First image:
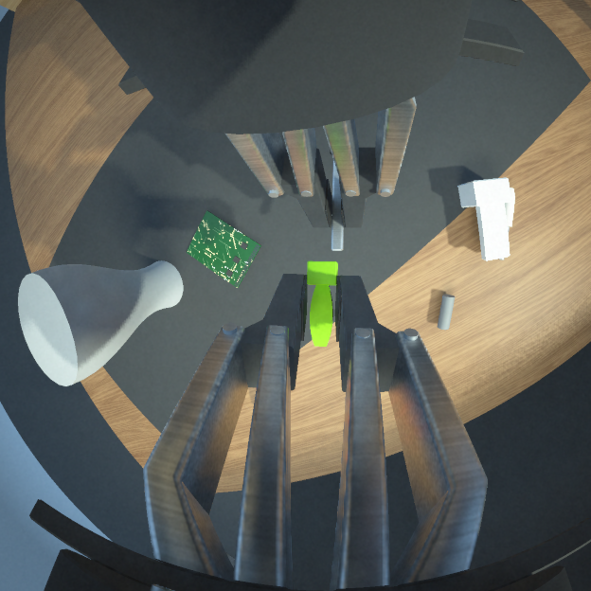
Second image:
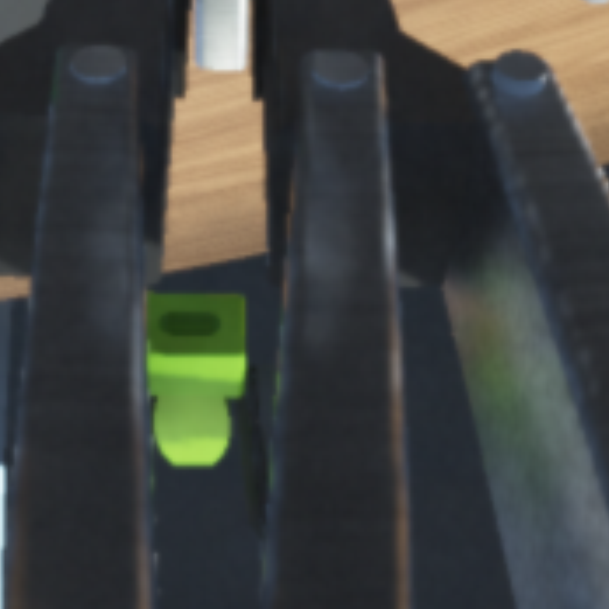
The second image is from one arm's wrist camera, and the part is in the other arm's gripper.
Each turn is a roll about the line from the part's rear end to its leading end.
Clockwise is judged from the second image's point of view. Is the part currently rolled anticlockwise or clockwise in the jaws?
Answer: Clockwise
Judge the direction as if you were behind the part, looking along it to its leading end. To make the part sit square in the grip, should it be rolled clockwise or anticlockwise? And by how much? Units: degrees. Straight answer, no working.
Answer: Clockwise, 7°
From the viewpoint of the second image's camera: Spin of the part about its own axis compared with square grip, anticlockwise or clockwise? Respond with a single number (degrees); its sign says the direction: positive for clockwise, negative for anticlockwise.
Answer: +7
